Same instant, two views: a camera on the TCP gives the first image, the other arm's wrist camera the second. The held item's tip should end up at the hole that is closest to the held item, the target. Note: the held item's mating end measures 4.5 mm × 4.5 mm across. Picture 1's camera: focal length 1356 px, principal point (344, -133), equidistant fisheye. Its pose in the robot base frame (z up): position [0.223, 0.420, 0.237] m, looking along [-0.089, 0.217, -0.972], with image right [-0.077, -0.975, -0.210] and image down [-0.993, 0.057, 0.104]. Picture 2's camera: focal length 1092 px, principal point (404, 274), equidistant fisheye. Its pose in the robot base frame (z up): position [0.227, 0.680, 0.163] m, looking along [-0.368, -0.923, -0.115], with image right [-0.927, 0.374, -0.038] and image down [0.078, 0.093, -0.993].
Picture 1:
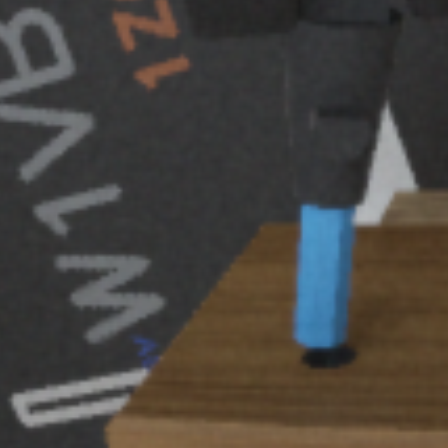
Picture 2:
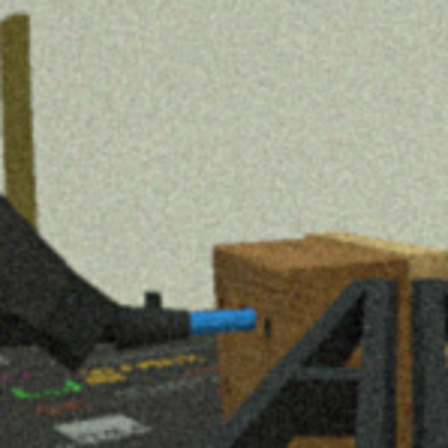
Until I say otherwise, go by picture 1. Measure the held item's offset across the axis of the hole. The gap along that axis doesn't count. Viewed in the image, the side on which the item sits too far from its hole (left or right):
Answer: Left

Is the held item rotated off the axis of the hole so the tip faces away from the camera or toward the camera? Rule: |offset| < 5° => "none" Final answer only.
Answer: none

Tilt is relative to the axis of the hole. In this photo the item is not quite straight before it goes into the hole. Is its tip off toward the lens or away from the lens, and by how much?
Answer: Away from the lens, 3°

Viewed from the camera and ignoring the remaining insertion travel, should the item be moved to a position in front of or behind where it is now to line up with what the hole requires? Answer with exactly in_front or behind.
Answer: behind

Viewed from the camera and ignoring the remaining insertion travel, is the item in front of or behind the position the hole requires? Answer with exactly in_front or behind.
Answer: in_front

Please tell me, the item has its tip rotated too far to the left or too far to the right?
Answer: Too far to the left.

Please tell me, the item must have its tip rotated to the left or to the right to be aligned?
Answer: To the right.
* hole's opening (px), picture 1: (329, 356)
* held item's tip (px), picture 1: (319, 337)
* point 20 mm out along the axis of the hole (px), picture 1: (311, 155)
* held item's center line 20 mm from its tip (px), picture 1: (333, 132)
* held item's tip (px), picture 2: (254, 319)
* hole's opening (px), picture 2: (267, 327)
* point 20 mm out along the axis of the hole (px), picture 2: (178, 336)
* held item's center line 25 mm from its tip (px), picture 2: (140, 326)
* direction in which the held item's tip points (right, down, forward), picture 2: [0.97, -0.05, 0.23]
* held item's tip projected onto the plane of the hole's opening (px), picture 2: (267, 318)
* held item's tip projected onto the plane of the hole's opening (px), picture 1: (322, 366)

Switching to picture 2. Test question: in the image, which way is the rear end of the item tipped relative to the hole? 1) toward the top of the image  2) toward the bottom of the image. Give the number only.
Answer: 1

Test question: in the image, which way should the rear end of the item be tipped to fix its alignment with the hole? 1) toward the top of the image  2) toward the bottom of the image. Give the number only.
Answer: 2
